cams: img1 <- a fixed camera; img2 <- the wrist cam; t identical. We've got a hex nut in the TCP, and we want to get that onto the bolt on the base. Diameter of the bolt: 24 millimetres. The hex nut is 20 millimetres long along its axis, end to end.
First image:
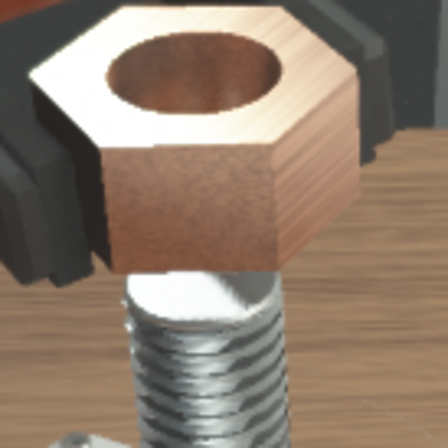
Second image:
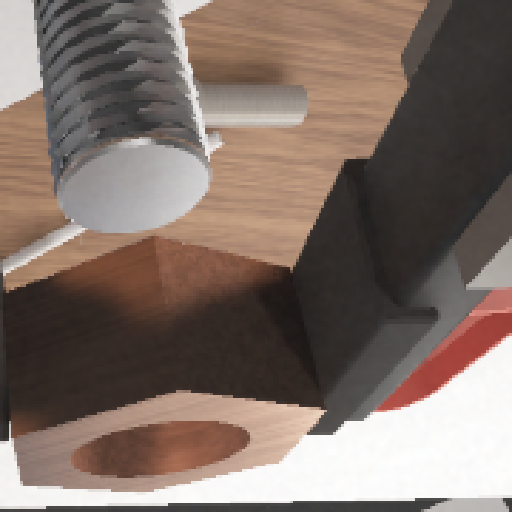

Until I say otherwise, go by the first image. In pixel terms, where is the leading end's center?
(203, 198)
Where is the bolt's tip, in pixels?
(202, 279)
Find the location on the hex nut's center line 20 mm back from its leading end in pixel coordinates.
(194, 74)
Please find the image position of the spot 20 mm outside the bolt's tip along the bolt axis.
(193, 163)
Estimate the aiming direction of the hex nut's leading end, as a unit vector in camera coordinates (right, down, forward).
[-0.02, 0.82, 0.58]
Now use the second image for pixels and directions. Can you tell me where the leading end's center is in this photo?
(138, 317)
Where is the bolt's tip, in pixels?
(134, 193)
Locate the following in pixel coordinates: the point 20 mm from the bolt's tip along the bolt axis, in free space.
(154, 312)
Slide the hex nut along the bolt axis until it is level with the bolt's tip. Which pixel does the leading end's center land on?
(122, 216)
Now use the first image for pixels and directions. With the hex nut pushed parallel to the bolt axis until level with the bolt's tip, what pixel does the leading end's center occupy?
(211, 301)
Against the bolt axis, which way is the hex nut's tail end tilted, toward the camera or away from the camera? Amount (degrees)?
0 degrees
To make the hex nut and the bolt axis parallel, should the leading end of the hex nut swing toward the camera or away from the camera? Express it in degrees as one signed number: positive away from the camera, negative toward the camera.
0
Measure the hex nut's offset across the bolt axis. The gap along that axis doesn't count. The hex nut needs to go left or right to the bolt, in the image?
Left
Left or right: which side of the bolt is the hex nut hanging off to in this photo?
right
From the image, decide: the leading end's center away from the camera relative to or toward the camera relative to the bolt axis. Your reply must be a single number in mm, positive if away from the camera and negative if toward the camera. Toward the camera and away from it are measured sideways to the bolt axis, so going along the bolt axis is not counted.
-5.9
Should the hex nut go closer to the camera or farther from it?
Farther
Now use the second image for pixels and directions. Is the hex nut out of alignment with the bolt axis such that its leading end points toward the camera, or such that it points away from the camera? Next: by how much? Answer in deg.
0 degrees
